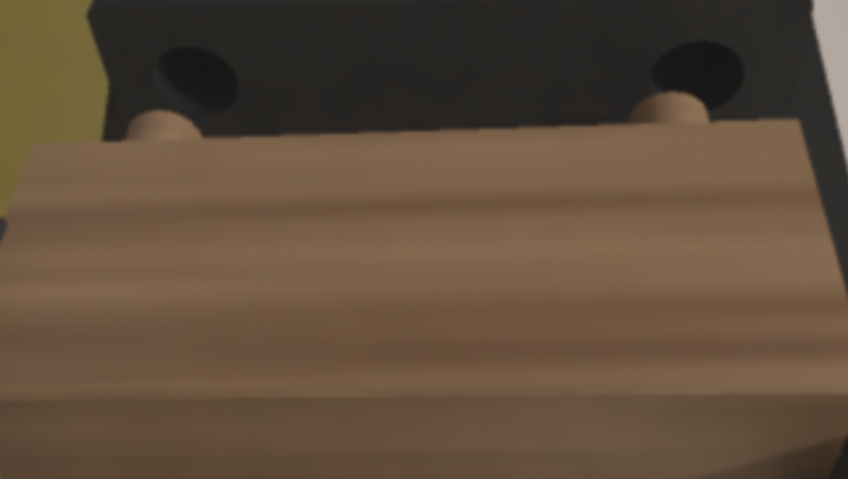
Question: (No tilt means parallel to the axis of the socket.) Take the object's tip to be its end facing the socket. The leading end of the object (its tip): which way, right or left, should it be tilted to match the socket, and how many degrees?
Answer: Right, 3°
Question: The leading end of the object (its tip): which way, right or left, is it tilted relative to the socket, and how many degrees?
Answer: Left, 3°
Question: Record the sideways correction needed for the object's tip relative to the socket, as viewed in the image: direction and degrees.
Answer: Right, 3°
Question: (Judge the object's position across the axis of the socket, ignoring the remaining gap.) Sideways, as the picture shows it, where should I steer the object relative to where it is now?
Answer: Further right
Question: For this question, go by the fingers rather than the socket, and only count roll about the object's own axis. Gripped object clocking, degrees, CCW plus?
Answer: +6°
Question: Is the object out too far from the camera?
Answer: Yes
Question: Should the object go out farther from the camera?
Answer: No
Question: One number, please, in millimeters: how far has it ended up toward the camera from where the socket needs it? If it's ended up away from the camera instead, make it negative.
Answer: -2.6 mm
